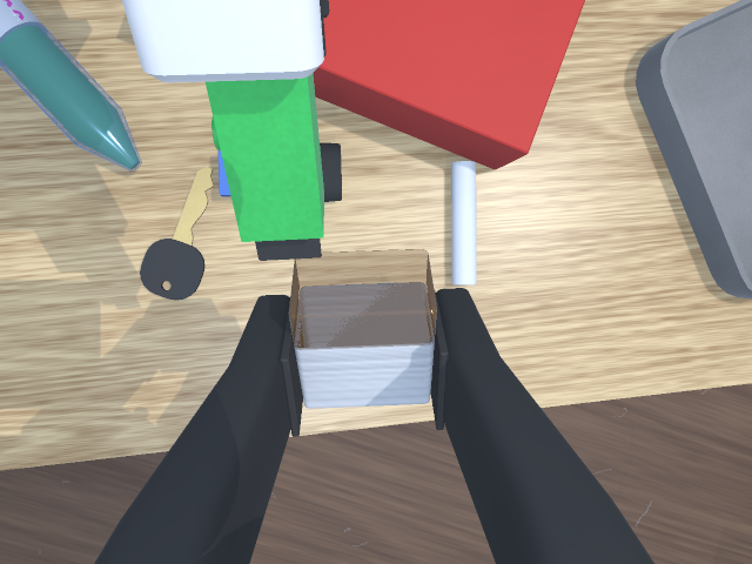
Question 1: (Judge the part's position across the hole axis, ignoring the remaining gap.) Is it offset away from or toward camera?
Toward
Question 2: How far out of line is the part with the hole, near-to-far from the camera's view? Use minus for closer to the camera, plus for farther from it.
-4.5 mm
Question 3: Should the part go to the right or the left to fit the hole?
It should go to the right.
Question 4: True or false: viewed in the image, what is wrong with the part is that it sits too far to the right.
False
